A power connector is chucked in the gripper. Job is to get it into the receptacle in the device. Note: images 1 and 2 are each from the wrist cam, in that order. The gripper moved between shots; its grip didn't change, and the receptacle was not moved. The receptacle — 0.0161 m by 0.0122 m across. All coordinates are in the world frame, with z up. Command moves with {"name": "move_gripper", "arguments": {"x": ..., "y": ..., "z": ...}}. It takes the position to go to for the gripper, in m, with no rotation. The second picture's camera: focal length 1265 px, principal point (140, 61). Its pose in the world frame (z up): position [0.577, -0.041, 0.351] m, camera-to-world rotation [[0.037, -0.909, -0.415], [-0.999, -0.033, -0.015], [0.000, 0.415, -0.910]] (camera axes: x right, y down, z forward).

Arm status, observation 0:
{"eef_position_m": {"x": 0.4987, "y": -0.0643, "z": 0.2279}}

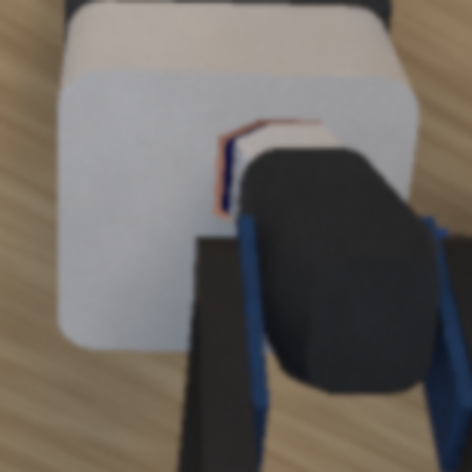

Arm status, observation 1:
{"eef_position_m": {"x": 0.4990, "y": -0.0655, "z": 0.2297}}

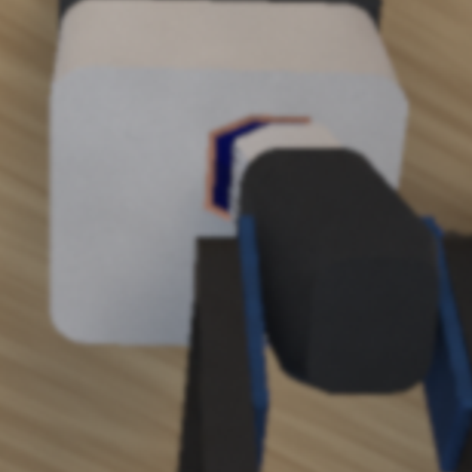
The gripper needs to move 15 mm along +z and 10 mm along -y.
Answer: {"name": "move_gripper", "arguments": {"x": 0.4990, "y": -0.0755, "z": 0.2447}}

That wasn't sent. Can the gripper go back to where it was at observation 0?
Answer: {"name": "move_gripper", "arguments": {"x": 0.4987, "y": -0.0643, "z": 0.2279}}
